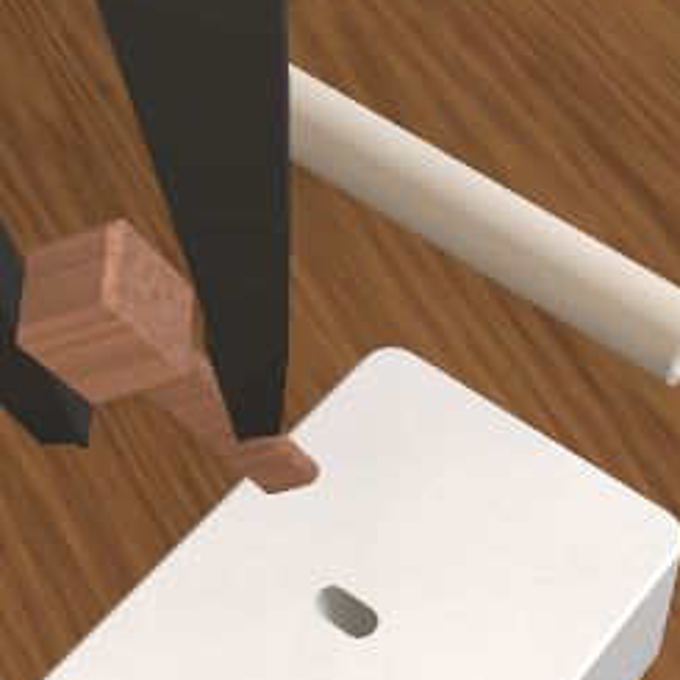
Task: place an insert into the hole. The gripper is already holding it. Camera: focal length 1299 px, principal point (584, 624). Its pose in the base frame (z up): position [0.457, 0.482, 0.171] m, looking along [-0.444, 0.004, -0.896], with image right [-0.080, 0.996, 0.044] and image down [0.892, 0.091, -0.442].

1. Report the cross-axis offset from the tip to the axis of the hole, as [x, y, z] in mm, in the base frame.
[14.3, 8.2, 0.0]
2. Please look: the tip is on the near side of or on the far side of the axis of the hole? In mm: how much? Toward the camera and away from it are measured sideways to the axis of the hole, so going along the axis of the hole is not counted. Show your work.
Tip at (292, 479), hole at (345, 611)
Gap along the axis ≈ 8.0 mm
Pushed straight in, it lands at (301, 512)
Its miss has a component of 107.6 px to the far side
Scale that way ≈ 6.58 px/mm
Offset = 107.6 / 6.58 = 16.4 mm
So: far side, 16.4 mm
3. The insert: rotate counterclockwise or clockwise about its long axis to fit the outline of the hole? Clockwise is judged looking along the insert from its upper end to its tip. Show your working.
Across its tip, its midline runs from (267, 486) to (317, 473)
Matched to the hole, that would run from (273, 469) to (311, 490)
So it's rolled about 39° counterclockwise
So: clockwise
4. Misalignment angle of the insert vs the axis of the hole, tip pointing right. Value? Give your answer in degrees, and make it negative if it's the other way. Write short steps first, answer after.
Tip at (292, 479)
30 mm back along its center line: (149, 351)
If it were straight, that would be at (248, 329)
The difference has a component of 103.0 px left
At about 9.45 px/mm, that's 103.0 / 9.45 = 10.9 mm
Its upper end leans asin(10.9 / 30) = 21° that way, so its tip points right
So: +21
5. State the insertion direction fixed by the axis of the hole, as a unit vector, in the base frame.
[0.00, 0.00, -1.00]
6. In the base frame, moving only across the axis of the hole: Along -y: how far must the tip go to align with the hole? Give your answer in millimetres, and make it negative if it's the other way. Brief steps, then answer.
Move right ≈ 2.0 mm, along [-0.39, 0.92, 0.00]
Move to the far side ≈ -16.4 mm, along [-0.92, -0.39, 0.00]
y: 2.0 × 0.92 + -16.4 × -0.39 = 8.2 mm
So: -8.2
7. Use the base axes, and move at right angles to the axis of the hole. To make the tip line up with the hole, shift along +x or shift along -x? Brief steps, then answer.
Move right ≈ 2.0 mm, along [-0.39, 0.92, 0.00]
Move to the far side ≈ -16.4 mm, along [-0.92, -0.39, 0.00]
x: 2.0 × -0.39 + -16.4 × -0.92 = 14.3 mm
So: +x
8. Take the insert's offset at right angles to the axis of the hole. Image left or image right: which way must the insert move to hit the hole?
Image right
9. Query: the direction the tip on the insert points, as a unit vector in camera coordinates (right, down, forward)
[0.32, 0.37, 0.87]
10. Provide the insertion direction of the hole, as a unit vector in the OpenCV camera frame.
[-0.04, 0.44, 0.90]
